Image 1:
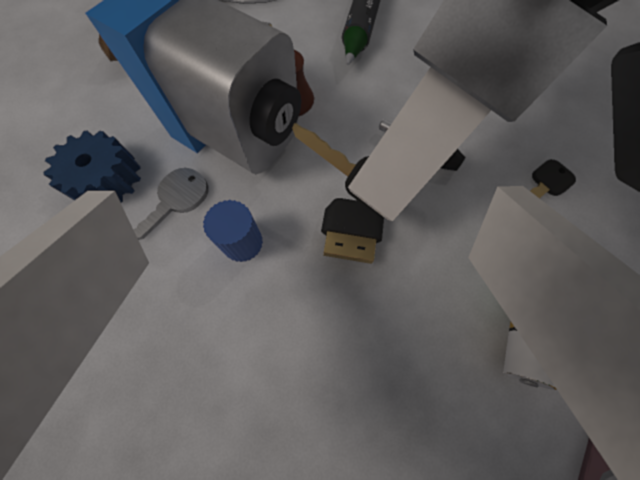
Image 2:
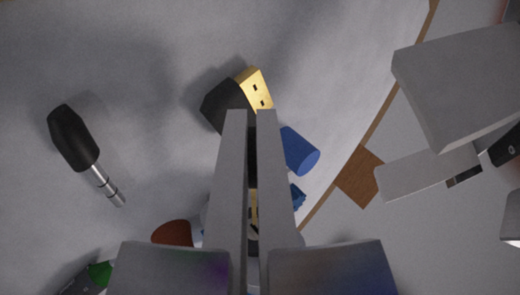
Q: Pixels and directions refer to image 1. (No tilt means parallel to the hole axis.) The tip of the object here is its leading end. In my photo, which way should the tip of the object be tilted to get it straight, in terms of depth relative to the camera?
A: Away from the camera
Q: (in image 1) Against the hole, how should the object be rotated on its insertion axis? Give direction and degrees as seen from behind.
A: Anticlockwise 36°
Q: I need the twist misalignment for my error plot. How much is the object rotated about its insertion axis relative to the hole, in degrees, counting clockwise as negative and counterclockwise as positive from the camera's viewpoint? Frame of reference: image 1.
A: -36°
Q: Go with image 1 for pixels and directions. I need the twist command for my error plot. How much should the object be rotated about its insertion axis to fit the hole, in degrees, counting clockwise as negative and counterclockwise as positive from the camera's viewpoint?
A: 36°
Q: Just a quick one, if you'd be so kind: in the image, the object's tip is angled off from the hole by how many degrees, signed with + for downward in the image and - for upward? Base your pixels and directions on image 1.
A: -7°
